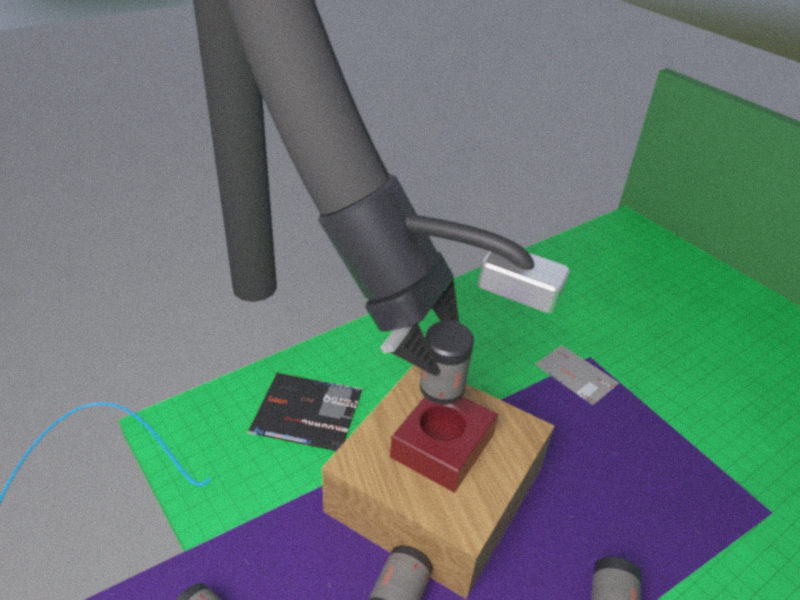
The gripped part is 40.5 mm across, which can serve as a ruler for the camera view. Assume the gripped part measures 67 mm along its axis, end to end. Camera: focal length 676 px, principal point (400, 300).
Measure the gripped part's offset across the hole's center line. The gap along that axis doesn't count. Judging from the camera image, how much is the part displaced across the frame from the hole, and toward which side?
5 mm toward the left
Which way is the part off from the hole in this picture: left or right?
left
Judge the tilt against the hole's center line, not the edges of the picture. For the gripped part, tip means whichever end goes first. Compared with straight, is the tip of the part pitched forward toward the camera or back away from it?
The tip is pitched back away from the camera.
